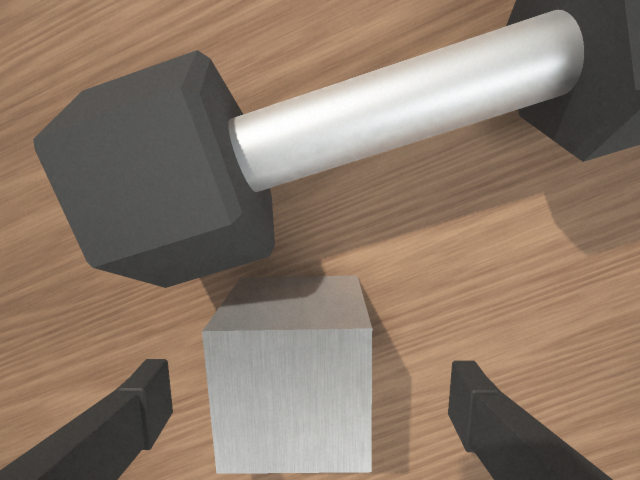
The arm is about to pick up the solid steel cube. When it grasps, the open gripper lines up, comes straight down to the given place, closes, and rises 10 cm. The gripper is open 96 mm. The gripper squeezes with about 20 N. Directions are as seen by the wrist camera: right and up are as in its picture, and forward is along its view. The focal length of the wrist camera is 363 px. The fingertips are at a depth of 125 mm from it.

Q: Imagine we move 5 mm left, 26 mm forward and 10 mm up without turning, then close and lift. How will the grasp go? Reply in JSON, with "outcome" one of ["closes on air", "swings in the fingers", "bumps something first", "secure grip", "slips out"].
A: {"outcome": "secure grip"}
